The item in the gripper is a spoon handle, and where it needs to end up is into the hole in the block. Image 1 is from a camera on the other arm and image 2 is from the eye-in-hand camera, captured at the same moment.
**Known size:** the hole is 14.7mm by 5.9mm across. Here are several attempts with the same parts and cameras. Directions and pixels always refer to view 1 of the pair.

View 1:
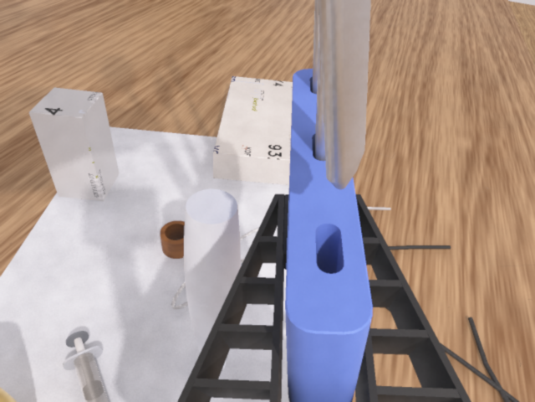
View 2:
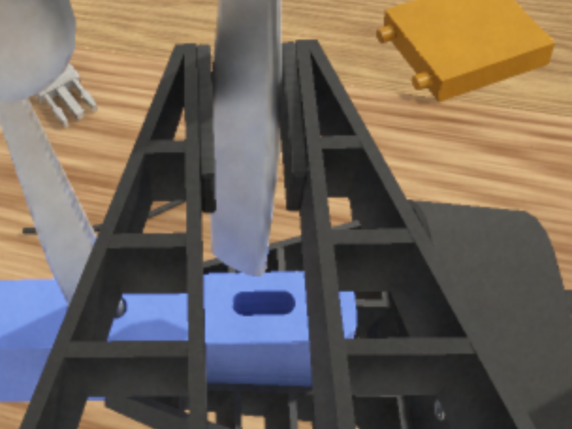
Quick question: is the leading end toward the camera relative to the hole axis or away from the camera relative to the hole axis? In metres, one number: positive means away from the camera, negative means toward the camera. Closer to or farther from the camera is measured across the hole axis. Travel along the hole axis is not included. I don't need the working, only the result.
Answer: +0.006

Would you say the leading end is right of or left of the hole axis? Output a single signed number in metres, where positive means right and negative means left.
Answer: +0.002

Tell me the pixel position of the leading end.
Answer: (346, 177)

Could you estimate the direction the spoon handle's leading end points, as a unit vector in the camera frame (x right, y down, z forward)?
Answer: [0.14, 0.71, 0.69]

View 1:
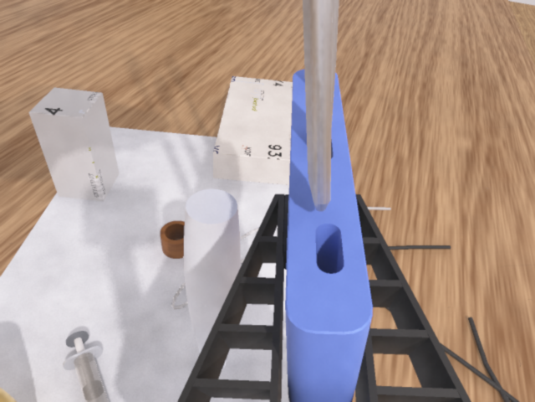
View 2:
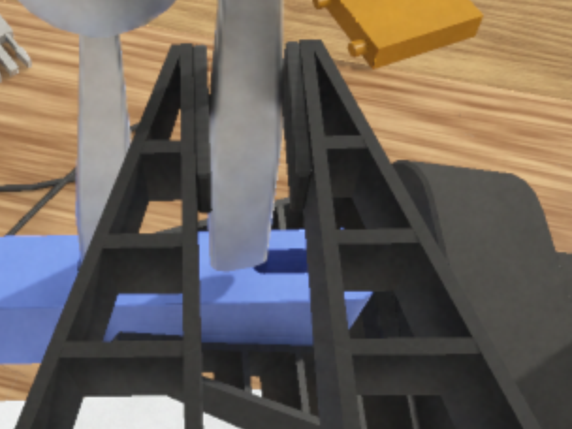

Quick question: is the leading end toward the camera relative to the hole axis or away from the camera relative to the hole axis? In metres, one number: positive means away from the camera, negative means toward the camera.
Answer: +0.011

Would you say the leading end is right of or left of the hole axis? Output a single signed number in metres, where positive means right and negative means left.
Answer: -0.003

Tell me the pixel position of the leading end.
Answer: (318, 201)

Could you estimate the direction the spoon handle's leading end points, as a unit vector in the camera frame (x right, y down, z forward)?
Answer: [0.09, 0.80, 0.60]
